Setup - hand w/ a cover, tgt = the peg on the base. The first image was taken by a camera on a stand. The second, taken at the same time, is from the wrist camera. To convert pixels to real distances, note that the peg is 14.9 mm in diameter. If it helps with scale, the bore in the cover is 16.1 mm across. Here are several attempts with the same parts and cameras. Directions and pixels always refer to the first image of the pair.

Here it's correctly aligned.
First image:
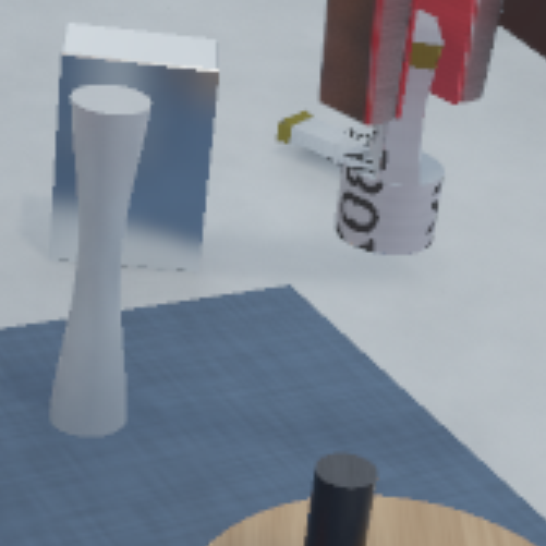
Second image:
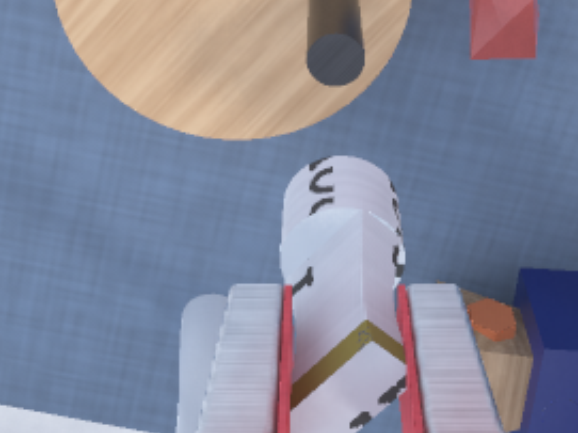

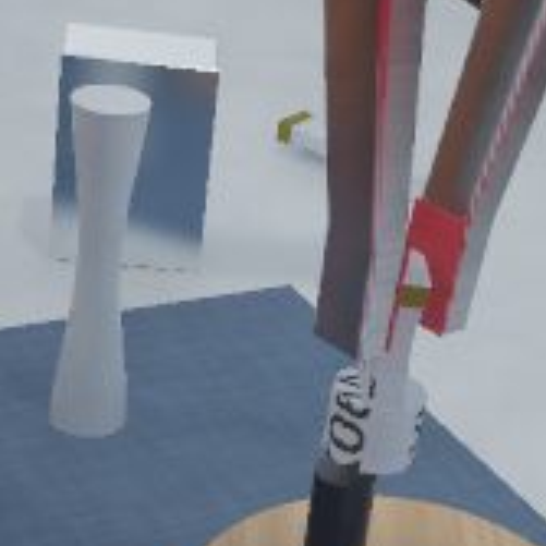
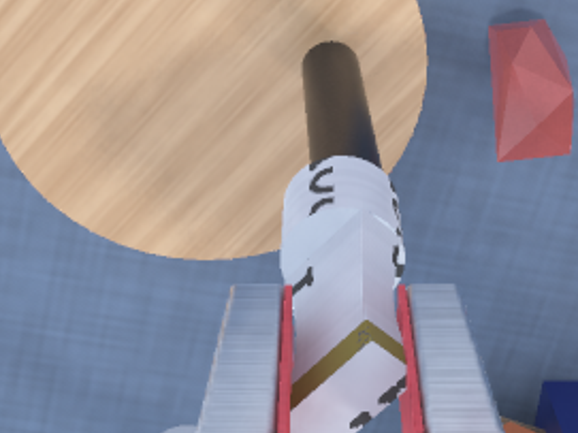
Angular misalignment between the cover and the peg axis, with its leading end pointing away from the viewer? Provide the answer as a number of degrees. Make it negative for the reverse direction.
-3
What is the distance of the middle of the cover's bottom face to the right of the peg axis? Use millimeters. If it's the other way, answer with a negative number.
4.3
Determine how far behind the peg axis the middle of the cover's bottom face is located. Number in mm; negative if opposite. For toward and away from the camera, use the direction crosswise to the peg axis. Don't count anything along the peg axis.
-0.2
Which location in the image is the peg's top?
[346, 470]
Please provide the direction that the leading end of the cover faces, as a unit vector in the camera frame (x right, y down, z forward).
[-0.21, 0.88, 0.41]

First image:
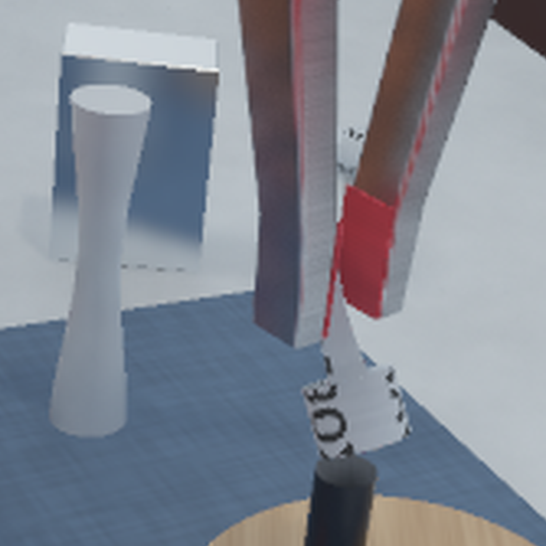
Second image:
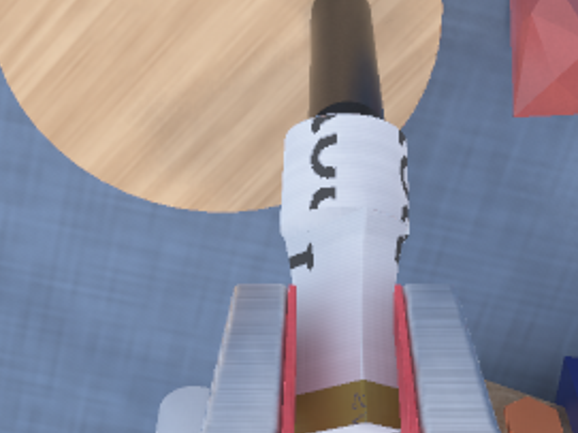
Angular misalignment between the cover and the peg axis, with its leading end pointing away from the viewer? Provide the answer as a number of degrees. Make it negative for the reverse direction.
-24
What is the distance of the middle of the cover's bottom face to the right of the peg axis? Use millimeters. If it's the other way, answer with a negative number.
3.6
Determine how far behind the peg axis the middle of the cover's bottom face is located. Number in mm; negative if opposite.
-2.3
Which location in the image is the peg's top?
[346, 470]
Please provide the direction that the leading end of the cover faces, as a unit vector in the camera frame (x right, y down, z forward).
[0.25, 0.97, 0.09]

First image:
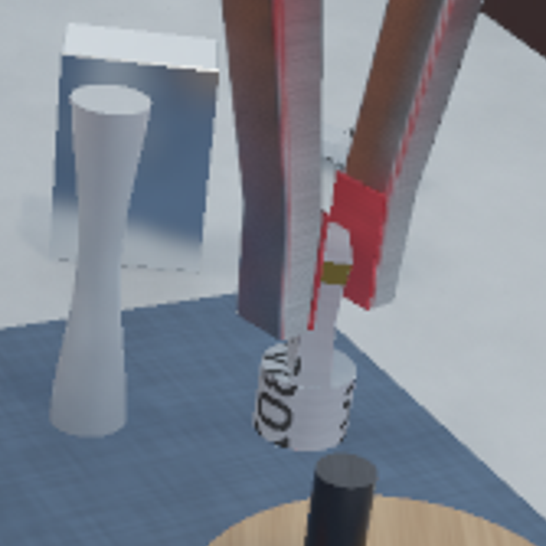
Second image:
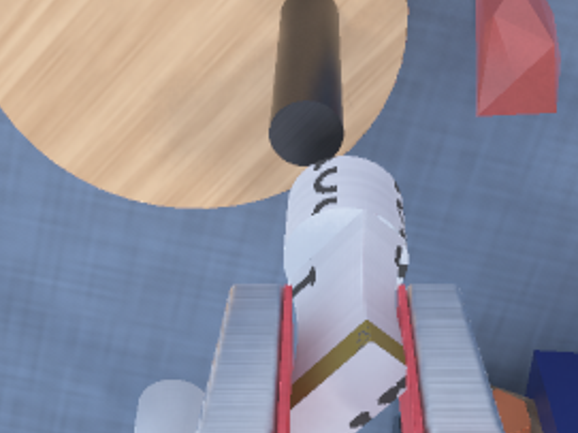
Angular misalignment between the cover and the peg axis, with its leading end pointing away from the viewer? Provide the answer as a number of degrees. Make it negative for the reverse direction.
-1
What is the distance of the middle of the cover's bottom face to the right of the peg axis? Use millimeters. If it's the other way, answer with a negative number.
-12.3
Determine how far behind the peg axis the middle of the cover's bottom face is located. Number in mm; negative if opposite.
0.9
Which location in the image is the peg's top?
[346, 470]
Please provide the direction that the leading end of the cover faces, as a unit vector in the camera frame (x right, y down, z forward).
[-0.19, 0.88, 0.45]
